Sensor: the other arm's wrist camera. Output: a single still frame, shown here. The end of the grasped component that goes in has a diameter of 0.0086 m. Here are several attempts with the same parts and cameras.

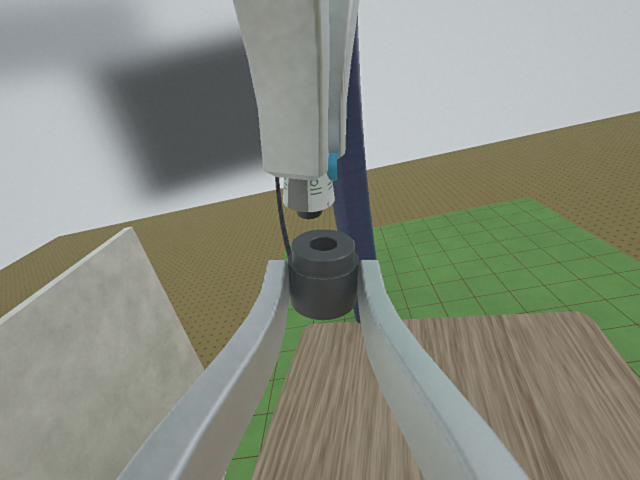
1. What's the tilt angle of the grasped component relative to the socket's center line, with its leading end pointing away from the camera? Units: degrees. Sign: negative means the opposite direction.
6
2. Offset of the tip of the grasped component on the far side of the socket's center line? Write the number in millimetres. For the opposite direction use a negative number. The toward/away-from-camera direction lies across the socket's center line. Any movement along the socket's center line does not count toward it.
0
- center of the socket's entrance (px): [323, 243]
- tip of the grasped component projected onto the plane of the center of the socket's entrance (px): [310, 243]

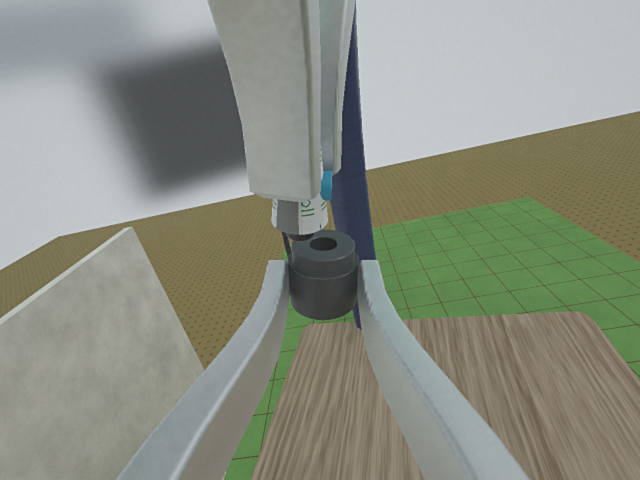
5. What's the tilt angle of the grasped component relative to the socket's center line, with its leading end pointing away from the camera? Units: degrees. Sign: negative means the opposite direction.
6
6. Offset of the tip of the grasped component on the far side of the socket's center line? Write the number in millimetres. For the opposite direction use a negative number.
-11
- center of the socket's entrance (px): [323, 243]
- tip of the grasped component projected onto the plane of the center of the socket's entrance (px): [301, 261]

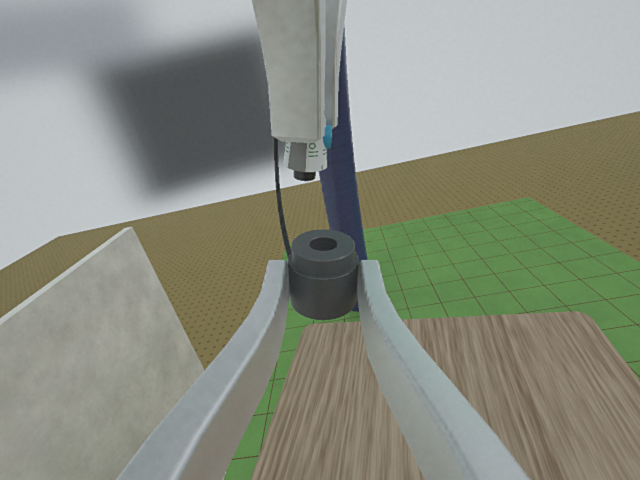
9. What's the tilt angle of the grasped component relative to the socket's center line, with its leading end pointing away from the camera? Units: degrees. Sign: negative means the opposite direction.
1
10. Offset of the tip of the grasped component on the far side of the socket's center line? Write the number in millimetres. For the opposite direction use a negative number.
24
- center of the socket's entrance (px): [323, 243]
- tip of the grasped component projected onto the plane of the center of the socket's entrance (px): [305, 214]

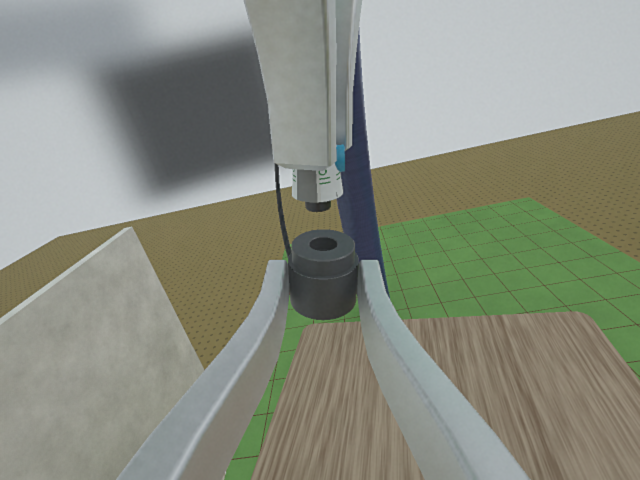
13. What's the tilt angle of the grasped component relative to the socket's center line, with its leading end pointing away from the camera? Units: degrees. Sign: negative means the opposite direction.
-1
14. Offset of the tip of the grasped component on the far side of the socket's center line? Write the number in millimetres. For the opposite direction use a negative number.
1
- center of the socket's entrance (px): [323, 243]
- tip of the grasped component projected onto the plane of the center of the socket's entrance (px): [318, 241]

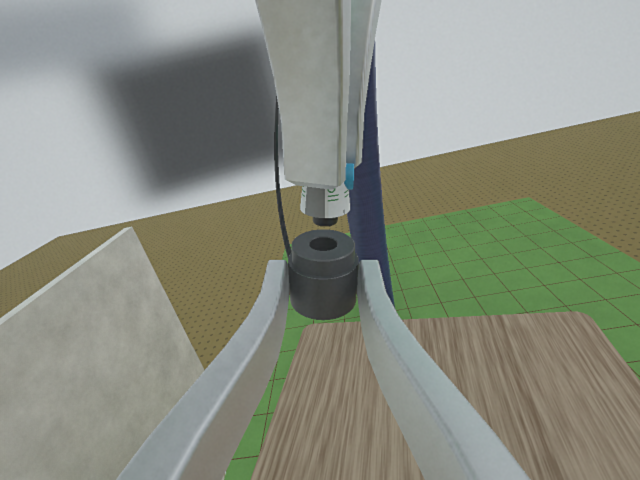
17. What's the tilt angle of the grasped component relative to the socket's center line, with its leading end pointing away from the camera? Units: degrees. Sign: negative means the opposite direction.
0
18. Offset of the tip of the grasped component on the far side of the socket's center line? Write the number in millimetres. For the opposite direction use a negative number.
2
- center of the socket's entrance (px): [323, 243]
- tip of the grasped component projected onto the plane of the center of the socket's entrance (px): [325, 240]

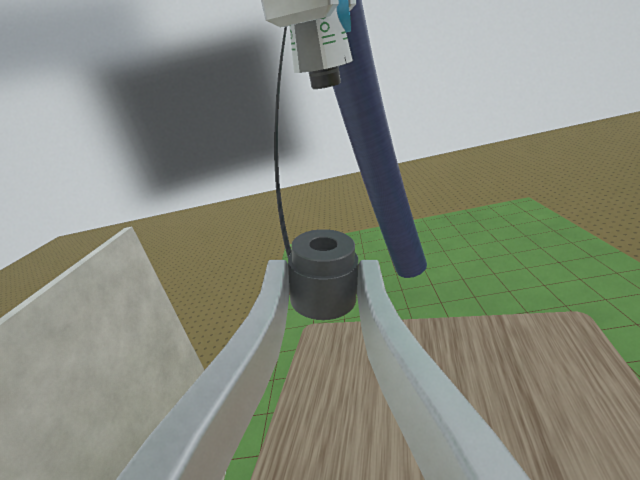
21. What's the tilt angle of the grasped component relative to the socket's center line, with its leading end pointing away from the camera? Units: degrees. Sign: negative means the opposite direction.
3
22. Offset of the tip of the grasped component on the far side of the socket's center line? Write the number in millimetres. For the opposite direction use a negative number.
4
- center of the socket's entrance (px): [323, 243]
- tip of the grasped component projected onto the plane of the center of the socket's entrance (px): [325, 237]
